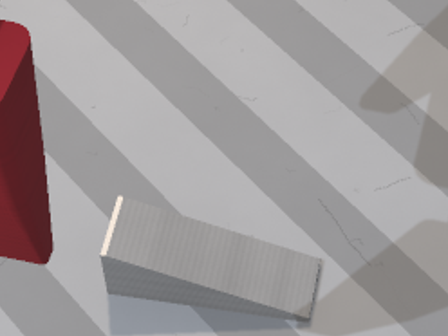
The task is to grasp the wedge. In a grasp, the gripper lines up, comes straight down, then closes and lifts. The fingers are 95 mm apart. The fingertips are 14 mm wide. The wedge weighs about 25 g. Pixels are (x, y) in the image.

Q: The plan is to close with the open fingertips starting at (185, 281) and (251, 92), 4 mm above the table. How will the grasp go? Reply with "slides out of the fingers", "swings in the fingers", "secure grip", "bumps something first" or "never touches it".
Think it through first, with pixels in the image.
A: Way in: a finger hits the wedge at (166, 264).
Answer: bumps something first
